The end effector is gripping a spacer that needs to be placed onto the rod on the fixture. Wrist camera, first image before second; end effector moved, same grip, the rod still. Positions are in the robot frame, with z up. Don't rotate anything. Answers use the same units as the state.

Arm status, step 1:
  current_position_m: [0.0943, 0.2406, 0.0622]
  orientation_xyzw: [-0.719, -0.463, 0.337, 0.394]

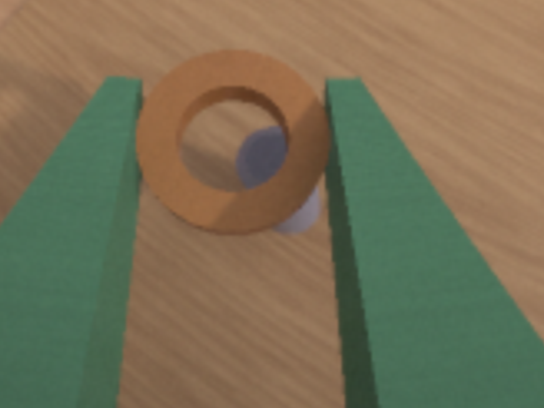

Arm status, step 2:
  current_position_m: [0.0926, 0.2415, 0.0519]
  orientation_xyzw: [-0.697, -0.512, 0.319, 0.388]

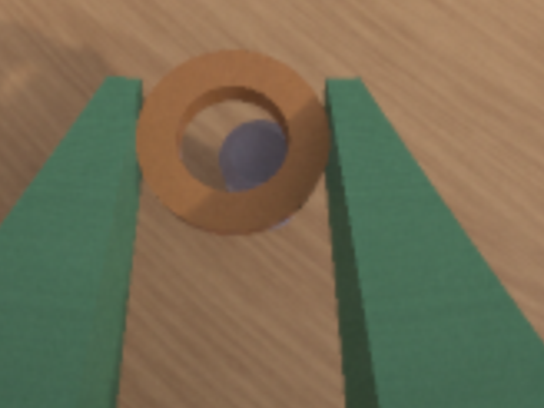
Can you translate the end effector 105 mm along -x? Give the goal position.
[-0.0124, 0.2415, 0.0519]

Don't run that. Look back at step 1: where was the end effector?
[0.0943, 0.2406, 0.0622]

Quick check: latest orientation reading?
[-0.697, -0.512, 0.319, 0.388]
